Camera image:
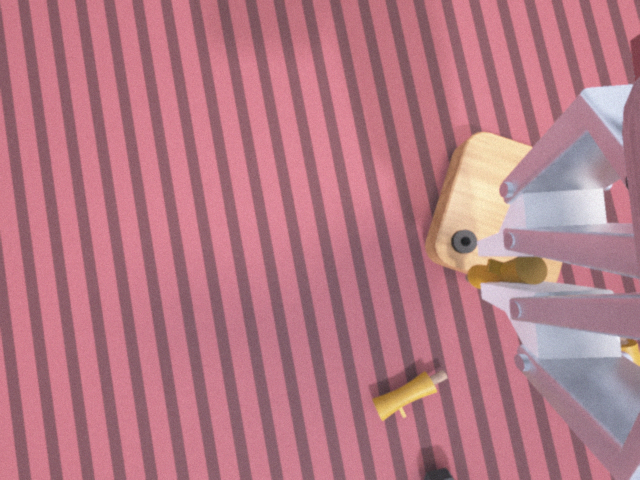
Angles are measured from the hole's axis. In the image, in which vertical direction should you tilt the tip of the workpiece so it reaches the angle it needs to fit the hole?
Up
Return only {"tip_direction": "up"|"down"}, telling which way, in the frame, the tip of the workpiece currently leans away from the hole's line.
{"tip_direction": "down"}
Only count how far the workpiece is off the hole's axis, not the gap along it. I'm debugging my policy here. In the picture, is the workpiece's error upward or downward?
Downward
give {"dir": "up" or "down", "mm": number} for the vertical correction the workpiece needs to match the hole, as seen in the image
{"dir": "up", "mm": 17.4}
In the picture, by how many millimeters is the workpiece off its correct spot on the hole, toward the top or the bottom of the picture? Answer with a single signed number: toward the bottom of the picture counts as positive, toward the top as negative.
+17.4 mm
